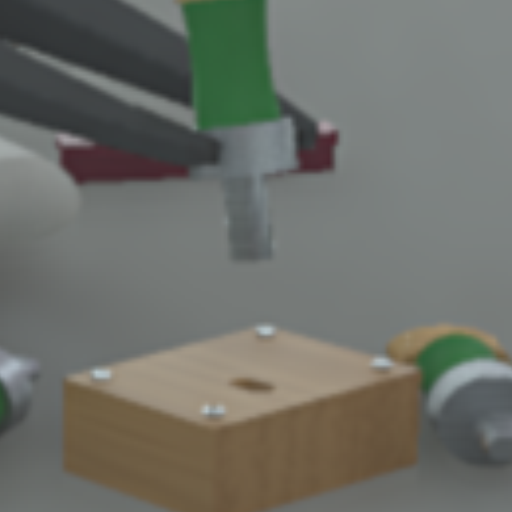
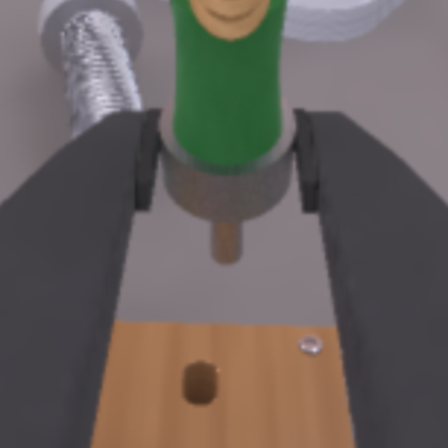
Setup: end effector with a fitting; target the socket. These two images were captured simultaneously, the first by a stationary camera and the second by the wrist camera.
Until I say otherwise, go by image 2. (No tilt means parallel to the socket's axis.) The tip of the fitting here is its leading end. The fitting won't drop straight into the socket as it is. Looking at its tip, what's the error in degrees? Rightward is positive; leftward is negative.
+2°
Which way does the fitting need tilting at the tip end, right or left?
Left
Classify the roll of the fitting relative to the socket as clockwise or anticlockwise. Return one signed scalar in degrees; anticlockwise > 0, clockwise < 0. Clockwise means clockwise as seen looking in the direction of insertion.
1
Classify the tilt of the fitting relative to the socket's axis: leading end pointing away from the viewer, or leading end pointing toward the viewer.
Away
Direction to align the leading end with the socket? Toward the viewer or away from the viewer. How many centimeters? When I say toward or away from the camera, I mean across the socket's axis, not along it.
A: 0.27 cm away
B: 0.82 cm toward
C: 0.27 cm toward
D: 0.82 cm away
C
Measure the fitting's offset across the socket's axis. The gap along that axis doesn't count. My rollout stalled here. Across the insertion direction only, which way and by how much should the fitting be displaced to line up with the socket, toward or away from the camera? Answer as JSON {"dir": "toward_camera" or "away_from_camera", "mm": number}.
{"dir": "toward_camera", "mm": 2.7}
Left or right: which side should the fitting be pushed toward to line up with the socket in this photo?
left
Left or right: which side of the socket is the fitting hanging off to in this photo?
right
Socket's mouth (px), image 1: [252, 385]
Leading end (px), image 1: [252, 259]
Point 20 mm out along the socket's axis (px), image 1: [253, 293]
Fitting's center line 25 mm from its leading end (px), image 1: [239, 139]
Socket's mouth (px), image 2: [200, 382]
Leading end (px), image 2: [226, 243]
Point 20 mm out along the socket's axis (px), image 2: [204, 293]
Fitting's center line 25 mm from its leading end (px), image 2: [227, 136]
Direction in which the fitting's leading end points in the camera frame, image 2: [-0.03, 0.80, 0.60]
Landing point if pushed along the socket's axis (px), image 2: [218, 371]
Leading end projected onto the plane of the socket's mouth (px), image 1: [250, 391]
